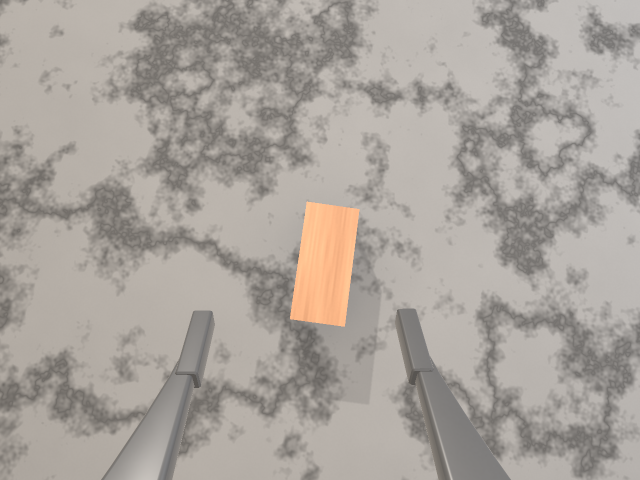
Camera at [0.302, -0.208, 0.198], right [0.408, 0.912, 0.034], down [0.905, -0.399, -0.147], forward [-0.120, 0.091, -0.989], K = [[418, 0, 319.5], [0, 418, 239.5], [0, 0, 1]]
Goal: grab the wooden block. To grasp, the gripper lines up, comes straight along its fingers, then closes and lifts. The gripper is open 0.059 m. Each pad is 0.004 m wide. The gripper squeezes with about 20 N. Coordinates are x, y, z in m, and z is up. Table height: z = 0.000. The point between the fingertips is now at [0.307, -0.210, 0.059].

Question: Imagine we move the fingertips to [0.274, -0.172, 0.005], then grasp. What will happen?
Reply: It's held firmly, and lifts cleanly.

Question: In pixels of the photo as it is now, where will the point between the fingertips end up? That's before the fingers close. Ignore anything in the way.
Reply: [350, 215]

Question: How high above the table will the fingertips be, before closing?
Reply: 0.005 m

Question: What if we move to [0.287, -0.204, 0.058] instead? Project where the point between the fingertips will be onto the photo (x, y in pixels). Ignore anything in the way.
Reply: [296, 256]

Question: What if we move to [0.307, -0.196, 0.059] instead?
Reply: [342, 299]

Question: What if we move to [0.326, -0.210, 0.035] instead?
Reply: [325, 363]
